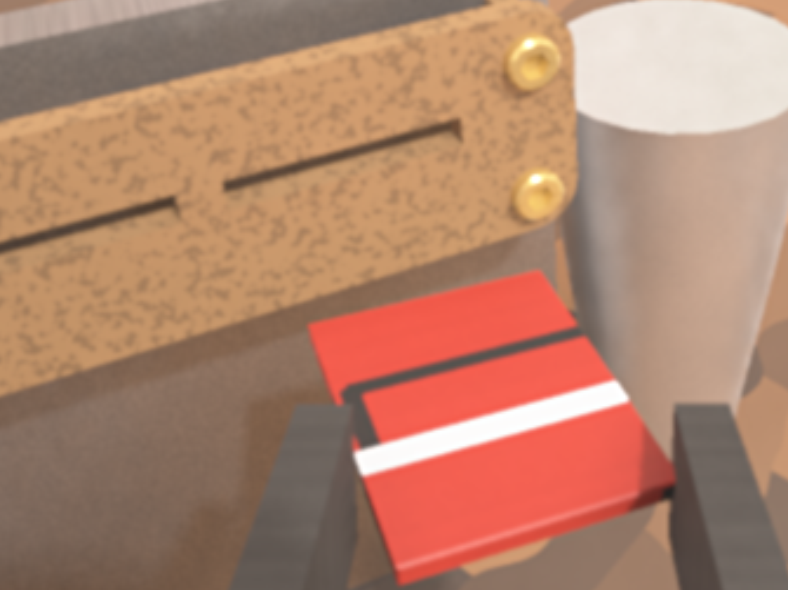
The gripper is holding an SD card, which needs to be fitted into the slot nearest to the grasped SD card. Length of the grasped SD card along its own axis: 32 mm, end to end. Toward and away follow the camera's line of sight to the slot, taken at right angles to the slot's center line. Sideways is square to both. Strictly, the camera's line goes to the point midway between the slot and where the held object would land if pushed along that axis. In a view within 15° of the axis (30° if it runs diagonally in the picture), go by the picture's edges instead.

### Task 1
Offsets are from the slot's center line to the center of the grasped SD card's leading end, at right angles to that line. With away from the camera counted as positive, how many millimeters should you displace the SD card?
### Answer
-10.3 mm

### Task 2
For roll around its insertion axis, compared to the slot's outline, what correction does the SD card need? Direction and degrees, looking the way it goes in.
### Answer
Counterclockwise 3°

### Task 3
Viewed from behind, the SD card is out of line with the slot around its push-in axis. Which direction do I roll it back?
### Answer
Counterclockwise

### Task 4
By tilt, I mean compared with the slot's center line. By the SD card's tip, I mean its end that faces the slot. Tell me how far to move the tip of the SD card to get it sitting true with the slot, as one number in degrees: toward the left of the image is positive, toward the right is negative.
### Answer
2°

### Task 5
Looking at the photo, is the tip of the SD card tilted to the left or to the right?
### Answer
To the right.

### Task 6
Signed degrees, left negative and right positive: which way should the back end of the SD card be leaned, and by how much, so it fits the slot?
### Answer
+2°

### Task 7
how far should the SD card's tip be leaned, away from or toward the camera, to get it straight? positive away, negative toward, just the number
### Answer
-4°

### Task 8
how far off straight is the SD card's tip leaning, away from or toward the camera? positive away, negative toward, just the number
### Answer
+4°
